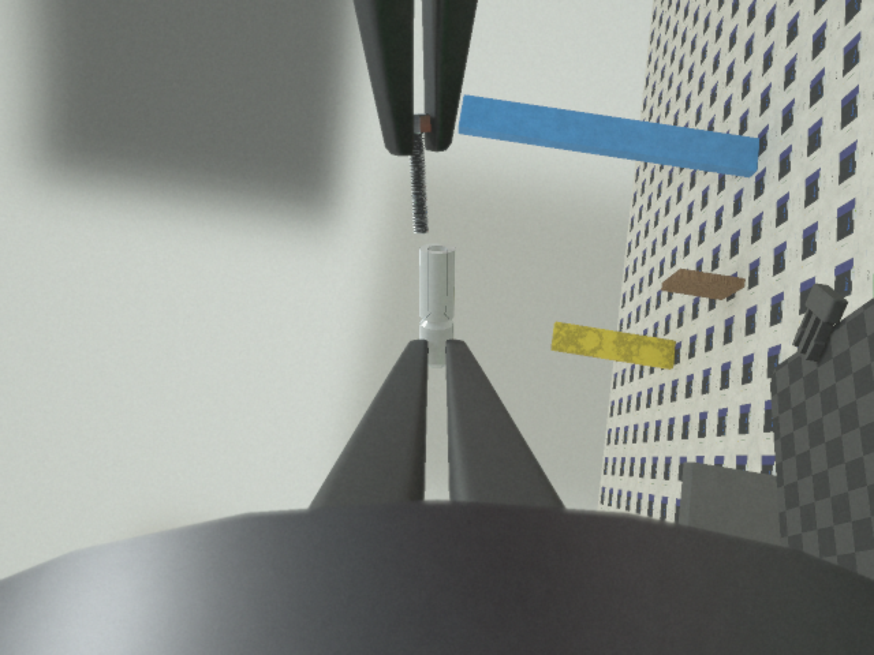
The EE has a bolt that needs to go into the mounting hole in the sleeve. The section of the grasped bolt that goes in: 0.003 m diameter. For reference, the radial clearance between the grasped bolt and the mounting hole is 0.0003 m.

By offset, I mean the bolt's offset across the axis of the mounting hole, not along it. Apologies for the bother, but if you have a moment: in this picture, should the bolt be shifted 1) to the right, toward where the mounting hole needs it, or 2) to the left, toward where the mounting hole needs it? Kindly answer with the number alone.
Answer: 1

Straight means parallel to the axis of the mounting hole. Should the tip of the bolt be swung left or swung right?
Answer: It should be swung left.

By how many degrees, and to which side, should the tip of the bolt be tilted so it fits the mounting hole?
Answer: 3° to the left

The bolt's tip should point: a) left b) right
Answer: a

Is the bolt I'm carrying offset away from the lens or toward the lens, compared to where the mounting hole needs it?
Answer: It's offset away from the lens.

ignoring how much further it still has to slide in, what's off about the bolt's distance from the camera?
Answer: it's too far
